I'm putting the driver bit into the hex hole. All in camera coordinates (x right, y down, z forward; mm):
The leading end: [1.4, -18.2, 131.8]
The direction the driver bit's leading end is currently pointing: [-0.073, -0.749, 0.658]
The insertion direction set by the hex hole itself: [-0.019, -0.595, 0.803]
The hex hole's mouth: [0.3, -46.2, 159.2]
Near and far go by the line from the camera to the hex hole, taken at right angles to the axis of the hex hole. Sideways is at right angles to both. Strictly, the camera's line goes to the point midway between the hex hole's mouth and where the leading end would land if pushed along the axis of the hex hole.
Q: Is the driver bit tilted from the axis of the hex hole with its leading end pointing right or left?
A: Left
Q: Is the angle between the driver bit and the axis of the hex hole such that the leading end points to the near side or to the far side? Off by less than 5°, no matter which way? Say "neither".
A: Near side
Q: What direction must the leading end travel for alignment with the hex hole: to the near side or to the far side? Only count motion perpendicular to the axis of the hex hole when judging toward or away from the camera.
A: Near side
